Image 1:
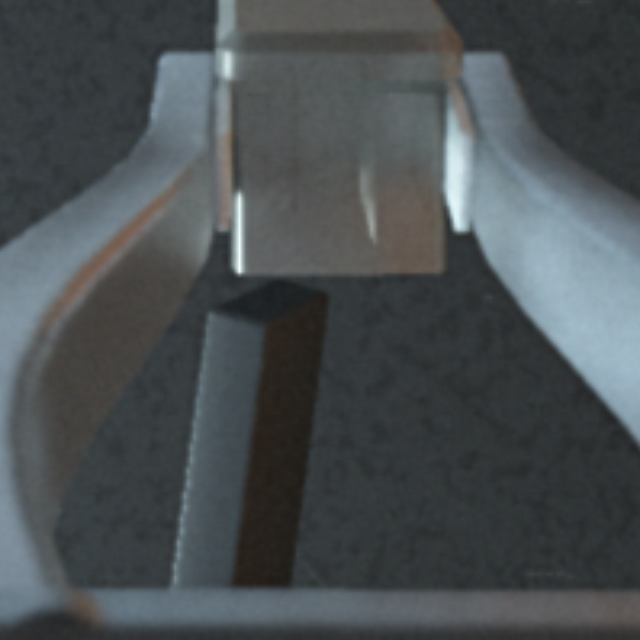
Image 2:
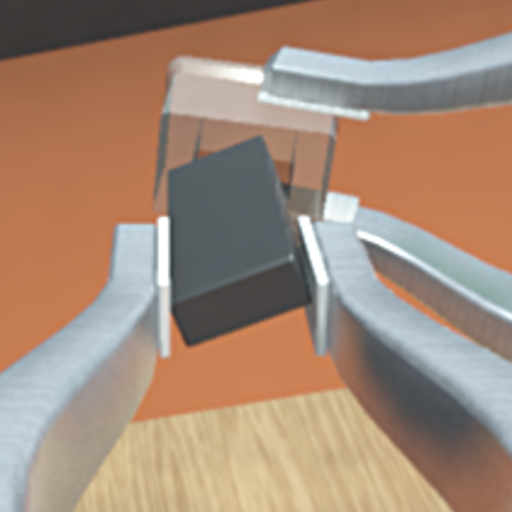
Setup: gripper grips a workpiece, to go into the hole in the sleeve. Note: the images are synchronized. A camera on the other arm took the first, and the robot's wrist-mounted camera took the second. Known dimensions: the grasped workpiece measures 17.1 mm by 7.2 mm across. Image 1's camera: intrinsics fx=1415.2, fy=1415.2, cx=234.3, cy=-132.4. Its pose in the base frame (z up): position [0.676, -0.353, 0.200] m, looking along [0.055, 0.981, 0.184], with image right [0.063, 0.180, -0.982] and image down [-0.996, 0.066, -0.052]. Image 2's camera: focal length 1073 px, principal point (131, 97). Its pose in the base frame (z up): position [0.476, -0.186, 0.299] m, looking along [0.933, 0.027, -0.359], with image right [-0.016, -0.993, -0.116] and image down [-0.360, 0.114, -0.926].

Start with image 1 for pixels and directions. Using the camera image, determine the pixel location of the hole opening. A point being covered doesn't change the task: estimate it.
(330, 216)
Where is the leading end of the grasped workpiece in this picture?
(272, 299)
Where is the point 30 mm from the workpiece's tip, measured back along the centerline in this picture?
(235, 568)
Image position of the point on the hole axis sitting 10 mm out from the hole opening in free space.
(329, 305)
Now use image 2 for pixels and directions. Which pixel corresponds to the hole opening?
(241, 175)
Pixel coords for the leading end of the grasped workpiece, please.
(221, 170)
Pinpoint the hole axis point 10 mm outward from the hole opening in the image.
(237, 203)
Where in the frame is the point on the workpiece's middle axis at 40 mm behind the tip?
(236, 279)
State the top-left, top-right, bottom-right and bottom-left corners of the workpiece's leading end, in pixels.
(169, 171), (260, 136), (273, 169), (183, 204)
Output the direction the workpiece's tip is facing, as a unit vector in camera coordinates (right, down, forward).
[0.03, -0.29, 0.96]
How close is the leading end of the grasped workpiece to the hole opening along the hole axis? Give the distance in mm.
10.7 mm
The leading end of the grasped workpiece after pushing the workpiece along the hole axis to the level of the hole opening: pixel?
(226, 141)
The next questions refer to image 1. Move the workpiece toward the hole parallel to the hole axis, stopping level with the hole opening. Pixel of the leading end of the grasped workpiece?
(271, 206)
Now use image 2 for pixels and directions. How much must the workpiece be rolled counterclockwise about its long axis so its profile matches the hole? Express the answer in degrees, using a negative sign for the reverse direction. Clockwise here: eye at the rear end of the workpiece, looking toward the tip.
-28
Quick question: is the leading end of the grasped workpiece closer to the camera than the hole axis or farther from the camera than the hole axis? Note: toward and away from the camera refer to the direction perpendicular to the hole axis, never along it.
Closer
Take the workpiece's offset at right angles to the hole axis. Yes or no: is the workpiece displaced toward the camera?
Yes
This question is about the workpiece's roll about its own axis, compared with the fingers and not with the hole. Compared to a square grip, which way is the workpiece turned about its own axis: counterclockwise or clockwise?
Counterclockwise
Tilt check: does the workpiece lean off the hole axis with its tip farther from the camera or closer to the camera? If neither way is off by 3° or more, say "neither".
Farther
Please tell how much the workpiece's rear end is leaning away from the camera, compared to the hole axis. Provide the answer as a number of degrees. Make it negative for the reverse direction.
-8
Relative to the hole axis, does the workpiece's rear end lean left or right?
Right
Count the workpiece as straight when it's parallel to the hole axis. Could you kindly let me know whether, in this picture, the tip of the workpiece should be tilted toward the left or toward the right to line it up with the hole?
The tip should be tilted toward the right.
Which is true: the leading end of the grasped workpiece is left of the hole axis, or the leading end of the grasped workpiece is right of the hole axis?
Left
